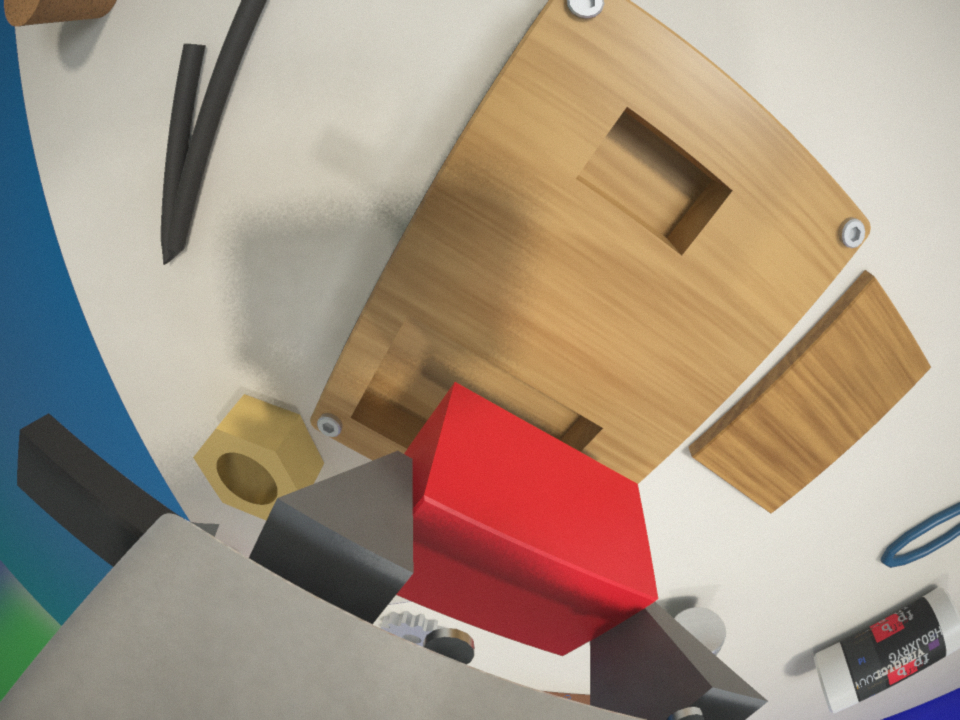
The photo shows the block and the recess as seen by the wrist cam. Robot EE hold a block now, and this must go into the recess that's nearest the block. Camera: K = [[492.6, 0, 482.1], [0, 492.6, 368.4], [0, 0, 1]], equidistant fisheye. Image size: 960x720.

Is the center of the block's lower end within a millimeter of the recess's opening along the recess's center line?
No
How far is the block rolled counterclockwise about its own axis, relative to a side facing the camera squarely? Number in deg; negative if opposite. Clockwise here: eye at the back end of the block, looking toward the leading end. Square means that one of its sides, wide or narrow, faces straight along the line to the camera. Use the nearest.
-31
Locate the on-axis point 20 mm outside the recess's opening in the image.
[461, 482]
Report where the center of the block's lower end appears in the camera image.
[516, 476]
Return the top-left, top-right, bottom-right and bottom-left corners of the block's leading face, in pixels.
[456, 383], [634, 482], [562, 545], [397, 465]
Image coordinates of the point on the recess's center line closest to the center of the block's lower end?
[463, 470]
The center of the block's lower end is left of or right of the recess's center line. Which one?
Right
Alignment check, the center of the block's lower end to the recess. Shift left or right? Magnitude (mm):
Left, 11 mm
